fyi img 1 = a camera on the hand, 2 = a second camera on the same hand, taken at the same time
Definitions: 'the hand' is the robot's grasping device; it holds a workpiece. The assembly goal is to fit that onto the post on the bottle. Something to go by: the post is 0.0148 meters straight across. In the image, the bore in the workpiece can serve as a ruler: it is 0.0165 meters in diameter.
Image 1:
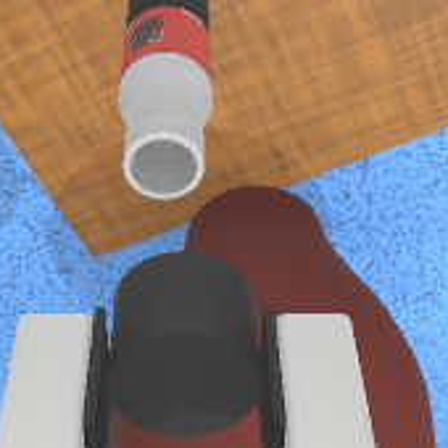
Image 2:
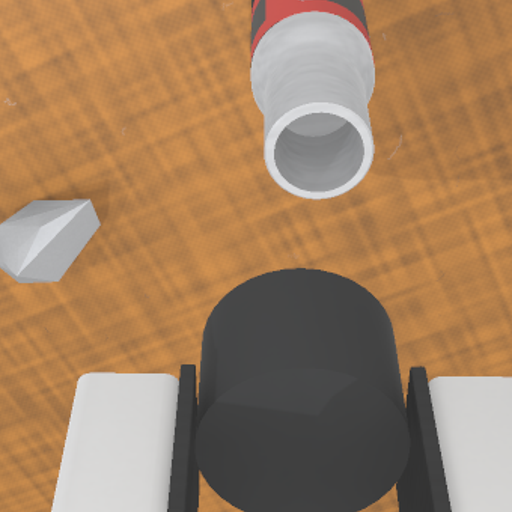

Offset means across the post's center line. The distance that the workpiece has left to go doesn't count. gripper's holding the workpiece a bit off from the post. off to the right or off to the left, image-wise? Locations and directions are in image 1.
to the right
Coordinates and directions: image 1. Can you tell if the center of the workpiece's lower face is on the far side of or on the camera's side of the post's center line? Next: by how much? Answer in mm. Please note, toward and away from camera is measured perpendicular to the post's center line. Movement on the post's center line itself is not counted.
camera's side, 2.5 mm
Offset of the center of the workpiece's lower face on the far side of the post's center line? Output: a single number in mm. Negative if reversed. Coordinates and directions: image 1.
-2.5
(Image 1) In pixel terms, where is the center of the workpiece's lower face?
[184, 303]
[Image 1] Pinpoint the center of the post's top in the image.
[163, 167]
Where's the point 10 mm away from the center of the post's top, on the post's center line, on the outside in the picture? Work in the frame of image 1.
[162, 200]
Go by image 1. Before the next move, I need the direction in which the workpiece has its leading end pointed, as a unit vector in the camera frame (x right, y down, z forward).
[0.00, -0.61, 0.79]
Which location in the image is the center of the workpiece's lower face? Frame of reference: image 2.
[297, 345]
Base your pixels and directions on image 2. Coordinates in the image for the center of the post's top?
[319, 153]
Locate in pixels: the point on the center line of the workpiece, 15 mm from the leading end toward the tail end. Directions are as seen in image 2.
[301, 441]
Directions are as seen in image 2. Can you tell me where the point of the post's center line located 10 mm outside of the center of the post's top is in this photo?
[322, 191]
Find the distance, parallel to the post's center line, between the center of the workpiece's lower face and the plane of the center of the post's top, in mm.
38.4 mm
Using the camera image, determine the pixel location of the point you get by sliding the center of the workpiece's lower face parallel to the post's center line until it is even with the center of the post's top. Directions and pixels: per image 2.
[290, 168]
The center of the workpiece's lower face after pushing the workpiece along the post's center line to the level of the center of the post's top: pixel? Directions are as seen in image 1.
[184, 156]
